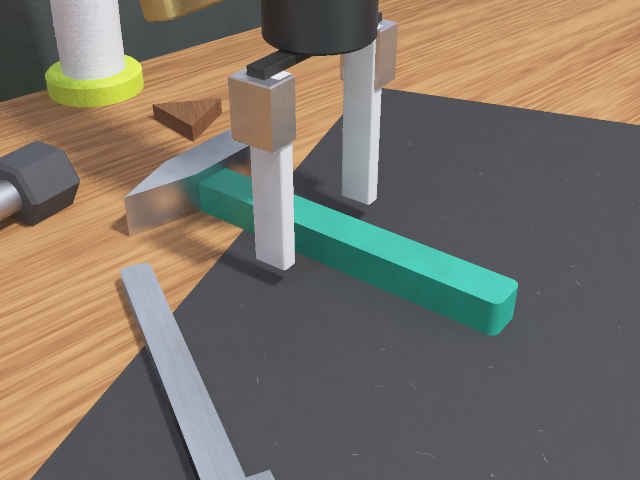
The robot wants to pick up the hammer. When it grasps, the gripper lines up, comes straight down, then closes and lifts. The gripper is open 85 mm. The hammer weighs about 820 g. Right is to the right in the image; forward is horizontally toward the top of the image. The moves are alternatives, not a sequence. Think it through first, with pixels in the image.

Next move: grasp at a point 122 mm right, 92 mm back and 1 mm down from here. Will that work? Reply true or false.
Open fingertips: (502, 354) and (560, 278)
Their height above the table: 15 mm
Way in: clear.
Between the pads: nothing. They close 3 mm to the side of it.
Answer: false

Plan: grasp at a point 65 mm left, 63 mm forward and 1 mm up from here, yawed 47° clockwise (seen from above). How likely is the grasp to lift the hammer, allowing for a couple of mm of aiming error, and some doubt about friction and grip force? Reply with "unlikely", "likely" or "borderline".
Open fingertips: (172, 183) and (288, 175)
Their height above the table: 17 mm
Way in: a finger hits the hammer at (154, 171).
Answer: unlikely

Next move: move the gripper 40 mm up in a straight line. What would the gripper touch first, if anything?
Path of the gripper's tip: (319, 226) to (319, 173)
Height above the table: 16 mm to 57 mm
Nothing is in the way.
Answer: Nothing

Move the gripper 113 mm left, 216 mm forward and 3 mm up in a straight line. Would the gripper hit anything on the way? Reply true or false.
Path of the gripper's tip: (319, 226) to (193, 93)
Height above the table: 16 mm to 19 mm
After 64 mm, a finger hits the hammer at (252, 204).
Answer: true
